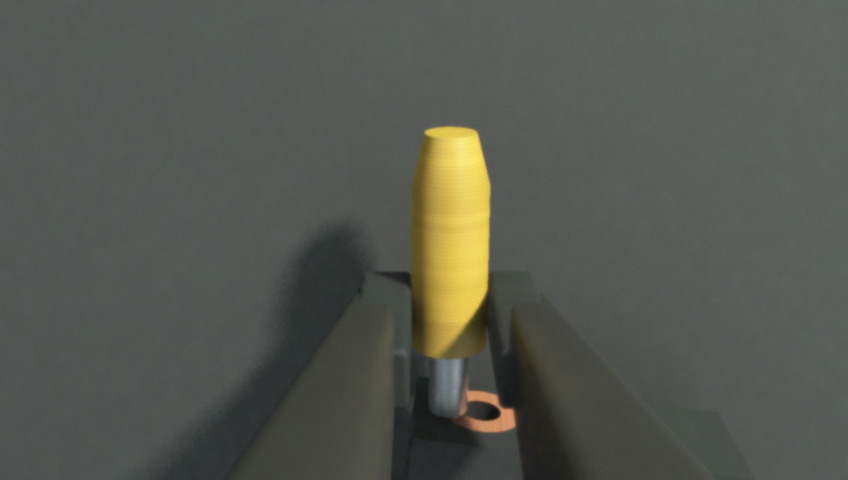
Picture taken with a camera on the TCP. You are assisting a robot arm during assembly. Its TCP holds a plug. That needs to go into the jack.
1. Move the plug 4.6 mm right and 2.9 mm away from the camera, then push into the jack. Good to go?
Not yet. Swing the plug's back end 7.0 deg right, pivoting on its tip. Then make that move, and push it straight in.
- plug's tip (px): (448, 412)
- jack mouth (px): (480, 410)
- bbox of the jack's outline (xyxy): [460, 400, 500, 421]
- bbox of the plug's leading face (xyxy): [434, 406, 461, 419]
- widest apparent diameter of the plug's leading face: 27 px
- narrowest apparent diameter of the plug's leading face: 13 px
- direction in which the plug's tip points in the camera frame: [0.00, 0.95, 0.32]
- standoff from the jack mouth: 0.4 mm
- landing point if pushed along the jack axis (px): (447, 415)
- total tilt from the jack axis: 7.0 deg
